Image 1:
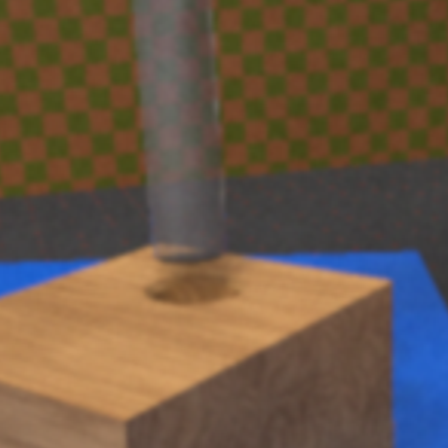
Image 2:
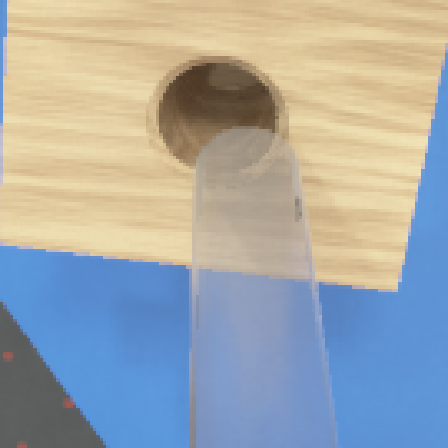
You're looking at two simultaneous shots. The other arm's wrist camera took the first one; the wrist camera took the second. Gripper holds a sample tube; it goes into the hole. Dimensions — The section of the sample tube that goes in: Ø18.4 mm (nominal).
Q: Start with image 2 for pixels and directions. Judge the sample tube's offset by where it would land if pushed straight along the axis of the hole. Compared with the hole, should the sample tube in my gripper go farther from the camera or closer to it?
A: It should go closer to the camera.

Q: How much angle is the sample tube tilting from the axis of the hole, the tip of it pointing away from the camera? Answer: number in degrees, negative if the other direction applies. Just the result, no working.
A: -3

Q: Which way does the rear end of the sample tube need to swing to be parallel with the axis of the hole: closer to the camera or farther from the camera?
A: closer

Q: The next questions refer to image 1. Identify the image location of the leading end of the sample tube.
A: (190, 257)

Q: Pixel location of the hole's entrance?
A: (195, 288)

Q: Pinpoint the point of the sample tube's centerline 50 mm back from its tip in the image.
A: (175, 55)

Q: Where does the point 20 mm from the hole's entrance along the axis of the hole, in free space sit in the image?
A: (191, 208)

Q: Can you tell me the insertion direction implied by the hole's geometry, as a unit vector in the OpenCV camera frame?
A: [0.04, 0.97, 0.25]

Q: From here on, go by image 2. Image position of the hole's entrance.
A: (216, 123)

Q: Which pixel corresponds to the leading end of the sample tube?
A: (247, 172)

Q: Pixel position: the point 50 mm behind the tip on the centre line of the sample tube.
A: (257, 344)

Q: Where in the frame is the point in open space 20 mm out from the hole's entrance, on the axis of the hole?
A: (208, 169)

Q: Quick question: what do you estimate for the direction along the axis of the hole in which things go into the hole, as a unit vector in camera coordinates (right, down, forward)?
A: [0.00, -0.51, 0.86]

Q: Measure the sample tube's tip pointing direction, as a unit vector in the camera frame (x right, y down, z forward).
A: [-0.06, -0.57, 0.82]

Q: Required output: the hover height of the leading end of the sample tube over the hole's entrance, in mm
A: 5.4 mm

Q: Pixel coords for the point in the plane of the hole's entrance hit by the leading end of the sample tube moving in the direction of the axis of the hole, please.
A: (248, 160)

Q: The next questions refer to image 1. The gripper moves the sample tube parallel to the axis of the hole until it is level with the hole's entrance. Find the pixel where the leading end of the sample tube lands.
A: (191, 278)
